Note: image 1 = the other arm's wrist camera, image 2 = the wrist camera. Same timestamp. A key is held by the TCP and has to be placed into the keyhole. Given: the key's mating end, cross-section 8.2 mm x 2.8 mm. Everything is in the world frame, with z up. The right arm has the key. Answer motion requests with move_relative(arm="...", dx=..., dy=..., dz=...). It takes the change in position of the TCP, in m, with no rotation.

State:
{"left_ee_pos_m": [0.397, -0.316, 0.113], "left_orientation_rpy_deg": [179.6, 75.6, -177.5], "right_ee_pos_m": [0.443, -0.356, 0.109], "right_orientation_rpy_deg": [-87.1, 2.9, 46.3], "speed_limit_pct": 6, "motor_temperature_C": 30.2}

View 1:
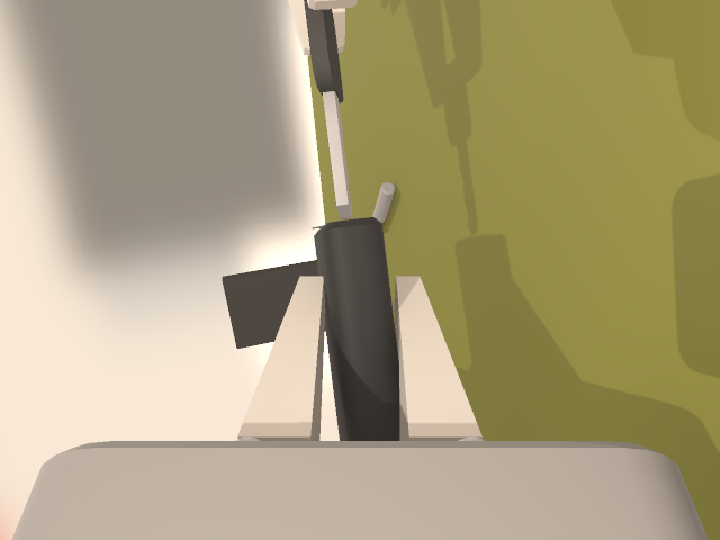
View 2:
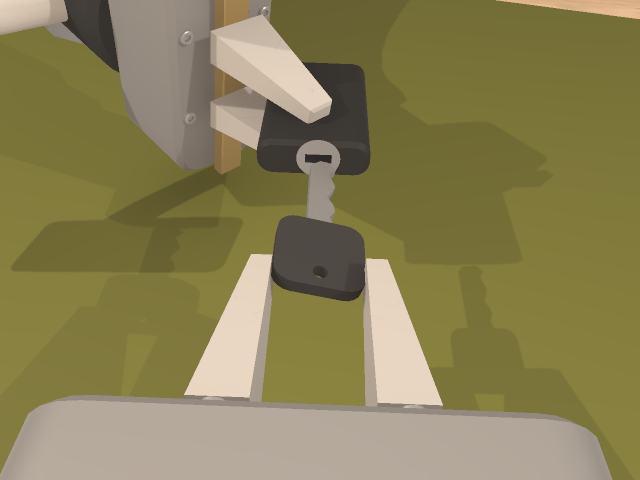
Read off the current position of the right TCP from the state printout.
[0.443, -0.356, 0.109]
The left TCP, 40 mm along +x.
move_relative(arm="left", dx=0.040, dy=0.000, dz=0.000)
